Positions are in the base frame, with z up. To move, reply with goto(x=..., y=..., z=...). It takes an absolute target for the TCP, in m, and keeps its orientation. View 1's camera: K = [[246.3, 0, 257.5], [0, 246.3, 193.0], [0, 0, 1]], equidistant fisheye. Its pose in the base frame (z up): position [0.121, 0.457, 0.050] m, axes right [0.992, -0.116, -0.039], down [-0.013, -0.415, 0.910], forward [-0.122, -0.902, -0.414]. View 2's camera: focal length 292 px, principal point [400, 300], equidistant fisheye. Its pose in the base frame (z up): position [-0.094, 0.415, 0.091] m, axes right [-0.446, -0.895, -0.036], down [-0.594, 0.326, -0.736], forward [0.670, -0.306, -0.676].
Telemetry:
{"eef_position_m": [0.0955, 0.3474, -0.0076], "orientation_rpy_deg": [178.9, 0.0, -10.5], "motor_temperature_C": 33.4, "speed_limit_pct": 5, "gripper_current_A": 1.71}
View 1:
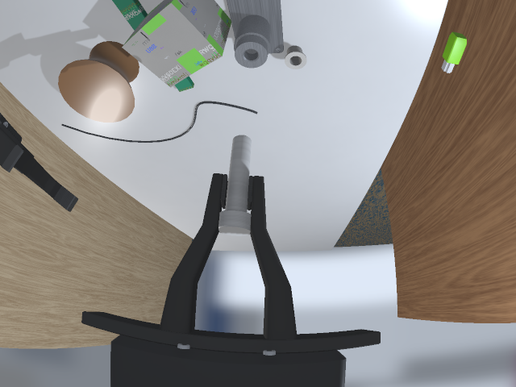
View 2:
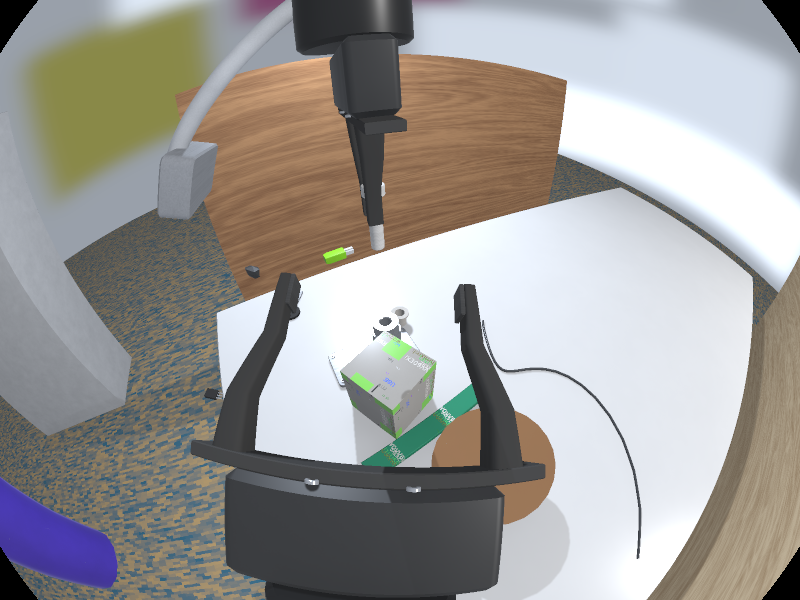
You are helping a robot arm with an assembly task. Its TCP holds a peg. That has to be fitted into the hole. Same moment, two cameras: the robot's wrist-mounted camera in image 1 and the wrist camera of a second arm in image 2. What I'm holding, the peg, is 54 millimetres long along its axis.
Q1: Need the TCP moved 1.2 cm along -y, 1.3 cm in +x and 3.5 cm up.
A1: goto(x=0.1085, y=0.3354, z=0.0274)
